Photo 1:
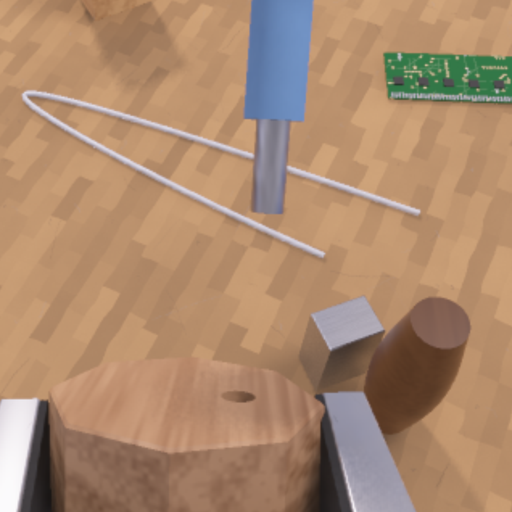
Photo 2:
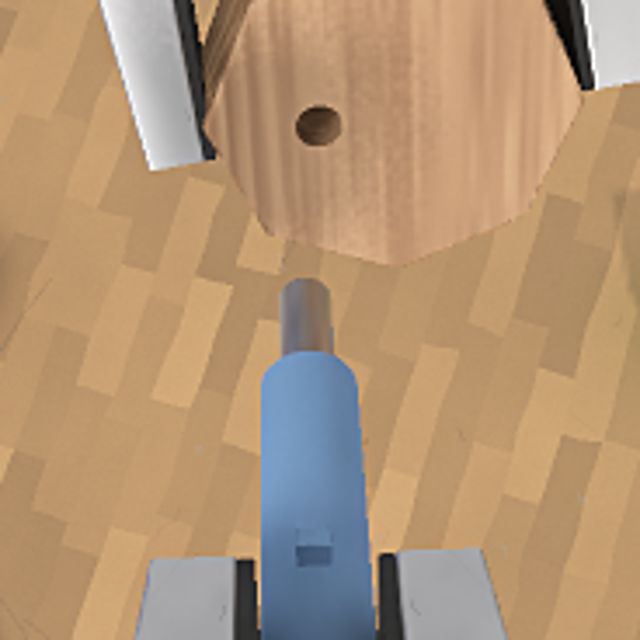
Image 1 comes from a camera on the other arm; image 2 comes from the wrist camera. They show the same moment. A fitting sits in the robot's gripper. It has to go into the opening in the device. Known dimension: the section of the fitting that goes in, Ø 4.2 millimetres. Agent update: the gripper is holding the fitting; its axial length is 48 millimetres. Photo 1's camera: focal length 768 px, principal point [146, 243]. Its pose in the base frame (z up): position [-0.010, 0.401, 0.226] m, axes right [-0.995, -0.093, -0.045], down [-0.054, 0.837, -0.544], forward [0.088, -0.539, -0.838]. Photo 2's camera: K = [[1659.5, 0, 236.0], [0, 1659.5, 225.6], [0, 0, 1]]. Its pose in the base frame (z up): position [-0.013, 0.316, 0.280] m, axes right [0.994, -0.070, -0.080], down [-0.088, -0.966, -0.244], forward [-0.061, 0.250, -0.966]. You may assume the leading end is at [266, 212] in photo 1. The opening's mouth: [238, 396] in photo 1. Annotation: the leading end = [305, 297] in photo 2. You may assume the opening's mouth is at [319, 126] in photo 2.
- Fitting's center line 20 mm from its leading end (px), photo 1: [278, 49]
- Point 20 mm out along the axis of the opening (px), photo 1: [243, 242]
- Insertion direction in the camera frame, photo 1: [-0.01, 0.99, 0.14]
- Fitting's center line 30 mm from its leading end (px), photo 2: [316, 567]
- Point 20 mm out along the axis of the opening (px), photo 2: [335, 251]
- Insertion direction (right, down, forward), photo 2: [-0.03, -0.57, 0.82]
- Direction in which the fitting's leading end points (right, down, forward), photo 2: [0.01, -0.57, 0.82]
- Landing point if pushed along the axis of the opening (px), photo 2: [290, 144]
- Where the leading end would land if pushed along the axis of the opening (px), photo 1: [260, 393]
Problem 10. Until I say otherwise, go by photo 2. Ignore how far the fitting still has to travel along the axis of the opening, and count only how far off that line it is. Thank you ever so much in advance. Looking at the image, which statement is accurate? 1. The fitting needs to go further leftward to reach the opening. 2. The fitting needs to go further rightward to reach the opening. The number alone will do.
2
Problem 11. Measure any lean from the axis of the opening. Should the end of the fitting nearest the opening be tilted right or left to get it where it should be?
left
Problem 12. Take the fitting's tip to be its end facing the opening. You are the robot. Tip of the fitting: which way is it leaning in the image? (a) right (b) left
a
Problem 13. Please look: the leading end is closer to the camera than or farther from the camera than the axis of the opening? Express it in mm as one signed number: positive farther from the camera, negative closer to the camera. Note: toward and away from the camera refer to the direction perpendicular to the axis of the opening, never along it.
2
